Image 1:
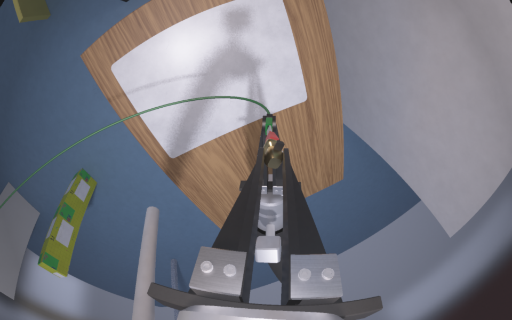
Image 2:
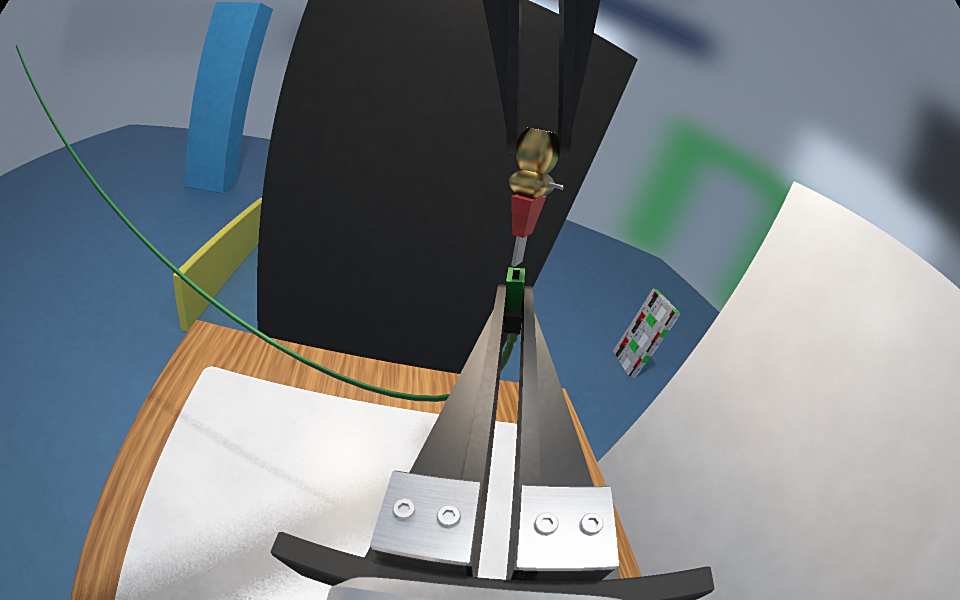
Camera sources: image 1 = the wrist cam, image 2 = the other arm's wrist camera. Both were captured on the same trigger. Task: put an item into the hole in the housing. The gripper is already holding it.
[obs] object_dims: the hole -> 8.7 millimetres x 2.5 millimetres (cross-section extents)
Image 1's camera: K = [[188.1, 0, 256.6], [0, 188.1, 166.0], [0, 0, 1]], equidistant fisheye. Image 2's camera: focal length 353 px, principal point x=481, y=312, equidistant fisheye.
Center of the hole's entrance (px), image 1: x=268, y=129
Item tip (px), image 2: x=516, y=263

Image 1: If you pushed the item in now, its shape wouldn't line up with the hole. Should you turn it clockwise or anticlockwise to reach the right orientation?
Turn it anticlockwise.
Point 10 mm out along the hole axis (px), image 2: x=517, y=249
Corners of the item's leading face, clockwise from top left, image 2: x=511, y=265, x=519, y=260, x=522, y=261, x=514, y=267
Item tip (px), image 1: x=268, y=128
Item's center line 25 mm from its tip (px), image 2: x=528, y=200
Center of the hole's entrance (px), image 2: x=516, y=274
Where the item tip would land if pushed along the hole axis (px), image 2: x=516, y=271
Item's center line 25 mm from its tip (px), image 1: x=271, y=143

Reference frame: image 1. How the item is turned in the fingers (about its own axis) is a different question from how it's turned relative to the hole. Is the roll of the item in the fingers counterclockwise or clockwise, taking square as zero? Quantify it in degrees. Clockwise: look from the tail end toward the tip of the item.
Can't tell exactly from this view: somewhere between 38° clockwise and 10° clockwise. A closer look or another angle would help.

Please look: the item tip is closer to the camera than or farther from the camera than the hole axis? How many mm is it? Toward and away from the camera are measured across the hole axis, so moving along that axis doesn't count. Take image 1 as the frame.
3.0 mm closer

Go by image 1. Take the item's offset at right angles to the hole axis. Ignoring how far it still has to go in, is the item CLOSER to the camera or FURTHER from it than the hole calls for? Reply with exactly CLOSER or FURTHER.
CLOSER

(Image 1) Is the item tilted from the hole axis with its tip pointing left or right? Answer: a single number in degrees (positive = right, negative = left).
-7

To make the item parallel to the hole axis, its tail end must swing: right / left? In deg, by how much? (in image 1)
7° left
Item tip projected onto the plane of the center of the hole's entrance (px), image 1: x=268, y=126
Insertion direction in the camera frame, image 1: [0.09, -0.67, 0.74]

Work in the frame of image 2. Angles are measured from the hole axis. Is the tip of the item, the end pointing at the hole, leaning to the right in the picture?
No

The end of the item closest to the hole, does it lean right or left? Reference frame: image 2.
It leans left.
